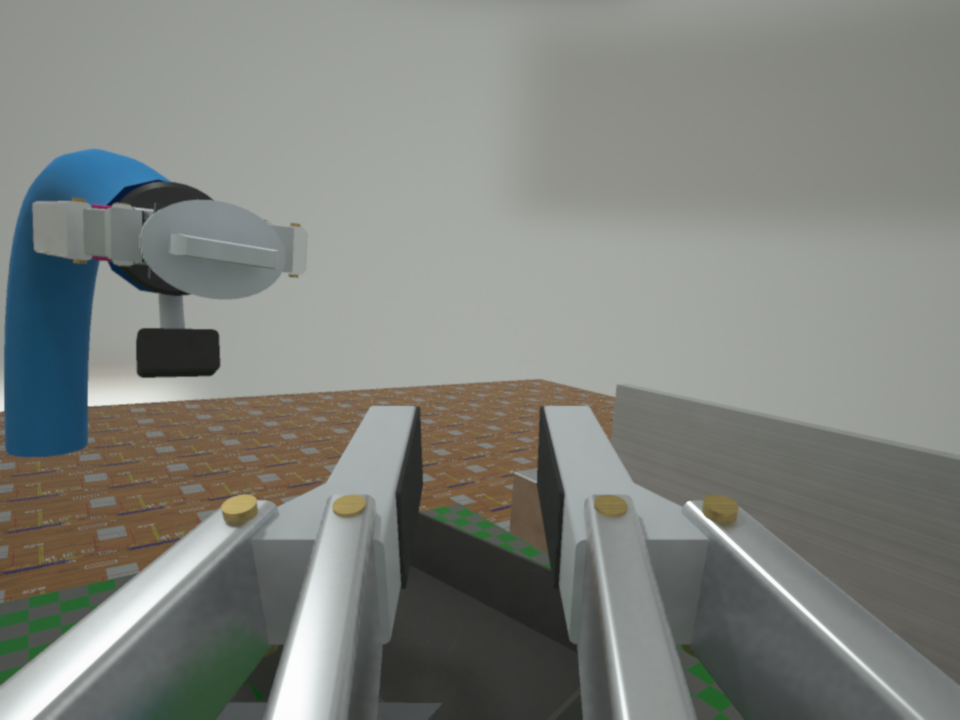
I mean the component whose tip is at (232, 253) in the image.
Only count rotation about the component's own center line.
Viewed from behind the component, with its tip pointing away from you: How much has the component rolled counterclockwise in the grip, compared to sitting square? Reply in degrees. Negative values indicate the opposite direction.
4
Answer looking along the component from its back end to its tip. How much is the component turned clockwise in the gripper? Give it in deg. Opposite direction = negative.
-4
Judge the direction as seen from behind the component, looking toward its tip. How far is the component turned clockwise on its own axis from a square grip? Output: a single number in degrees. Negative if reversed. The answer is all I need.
-4
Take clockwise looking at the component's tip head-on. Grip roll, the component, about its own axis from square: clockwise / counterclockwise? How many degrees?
clockwise, 4°
